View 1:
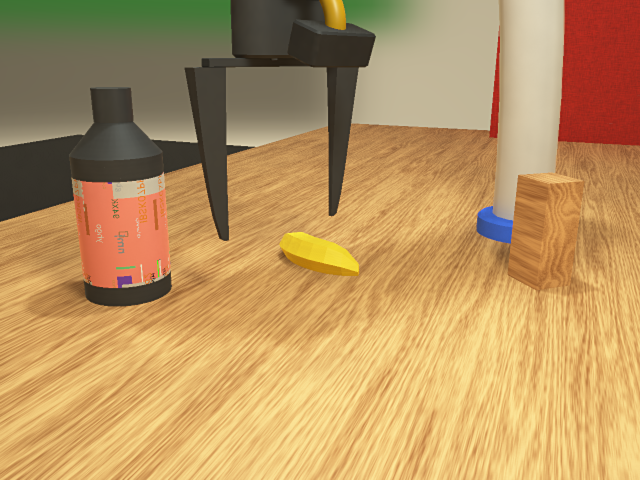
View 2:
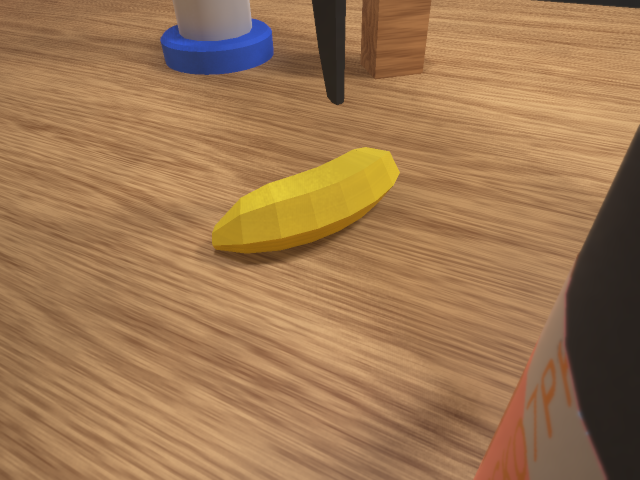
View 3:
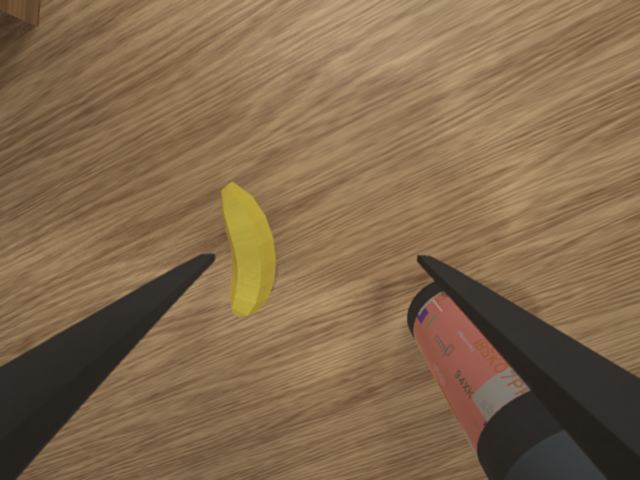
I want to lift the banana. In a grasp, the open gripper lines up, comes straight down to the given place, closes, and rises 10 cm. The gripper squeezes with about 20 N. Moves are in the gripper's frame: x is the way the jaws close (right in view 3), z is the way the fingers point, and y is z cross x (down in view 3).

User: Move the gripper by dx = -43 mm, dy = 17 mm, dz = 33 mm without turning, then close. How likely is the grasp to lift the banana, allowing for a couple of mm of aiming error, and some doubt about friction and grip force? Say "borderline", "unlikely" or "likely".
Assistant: borderline

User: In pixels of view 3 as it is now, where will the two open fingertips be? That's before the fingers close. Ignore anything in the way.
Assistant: (171, 261) and (330, 262)
